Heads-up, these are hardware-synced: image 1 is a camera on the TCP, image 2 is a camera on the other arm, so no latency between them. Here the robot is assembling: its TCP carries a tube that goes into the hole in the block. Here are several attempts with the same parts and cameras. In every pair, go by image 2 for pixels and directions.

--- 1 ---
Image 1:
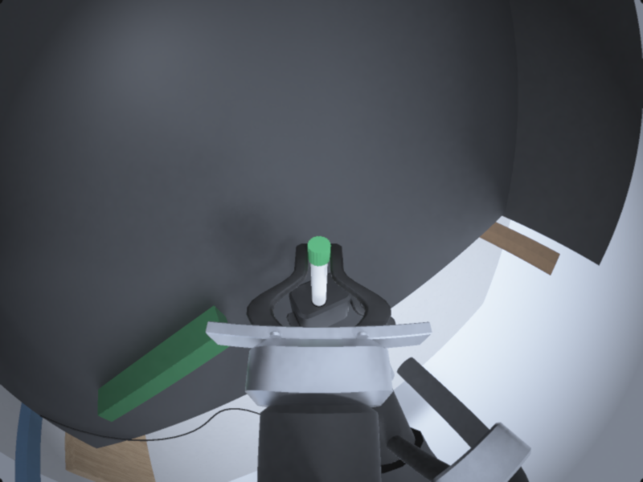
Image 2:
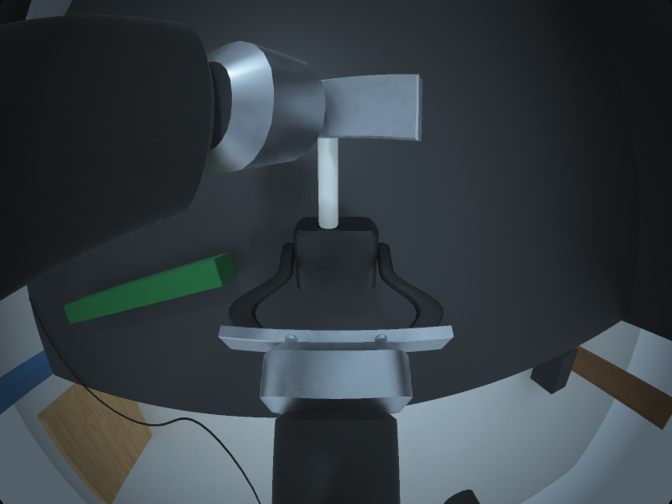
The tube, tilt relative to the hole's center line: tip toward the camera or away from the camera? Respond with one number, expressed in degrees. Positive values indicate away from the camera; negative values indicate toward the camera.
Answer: 0
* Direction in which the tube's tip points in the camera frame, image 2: [0.00, 0.91, 0.41]

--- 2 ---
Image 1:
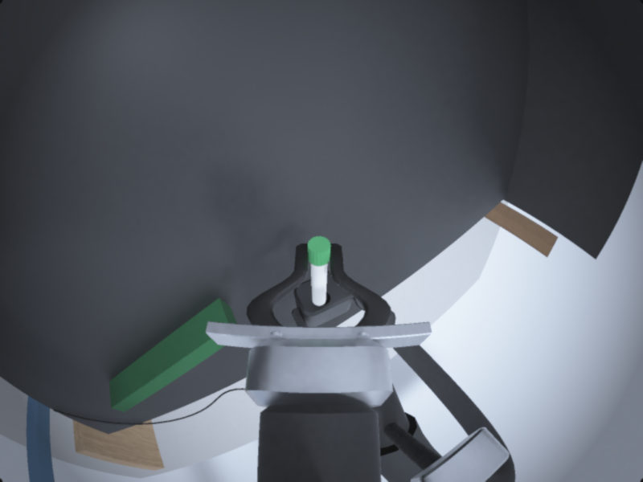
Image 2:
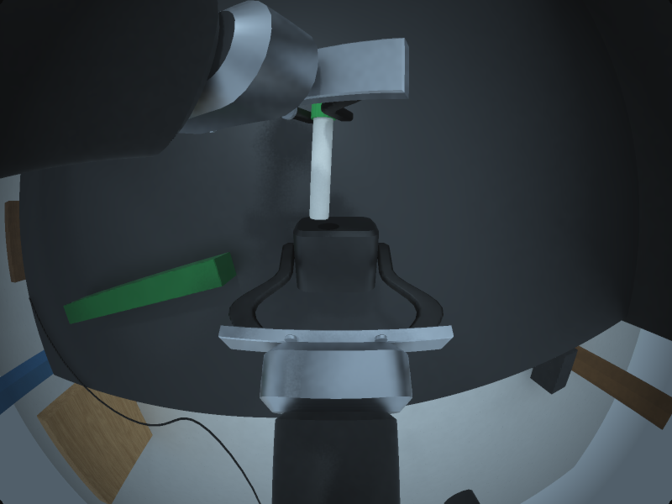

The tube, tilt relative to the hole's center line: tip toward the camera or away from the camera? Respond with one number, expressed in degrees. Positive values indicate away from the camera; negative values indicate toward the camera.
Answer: -7
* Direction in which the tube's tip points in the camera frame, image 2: [-0.05, 0.95, 0.30]
